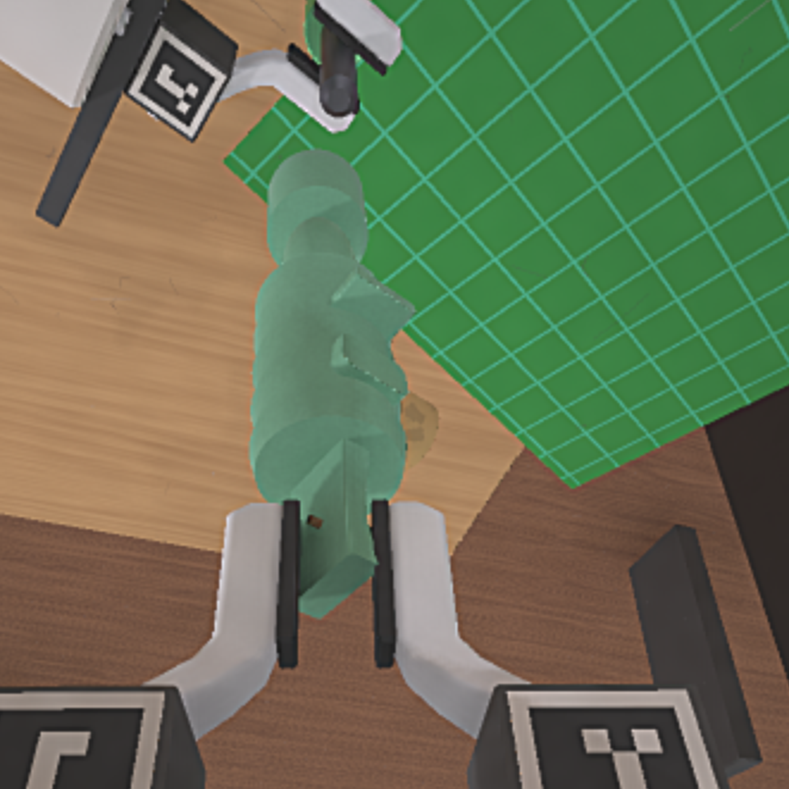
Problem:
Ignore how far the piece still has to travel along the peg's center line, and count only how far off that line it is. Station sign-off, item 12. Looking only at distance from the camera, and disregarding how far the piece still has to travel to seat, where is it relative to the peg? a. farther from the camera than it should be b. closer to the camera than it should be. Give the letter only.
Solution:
a

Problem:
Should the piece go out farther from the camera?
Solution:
No

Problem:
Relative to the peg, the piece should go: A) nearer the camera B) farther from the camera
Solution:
A

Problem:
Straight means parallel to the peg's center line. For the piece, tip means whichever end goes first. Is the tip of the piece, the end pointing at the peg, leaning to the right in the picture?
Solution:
No

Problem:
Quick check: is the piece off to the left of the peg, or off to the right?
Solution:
It's off to the left.

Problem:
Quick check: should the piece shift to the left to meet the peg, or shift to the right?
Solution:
It should shift to the right.

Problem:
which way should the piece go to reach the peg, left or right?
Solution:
right
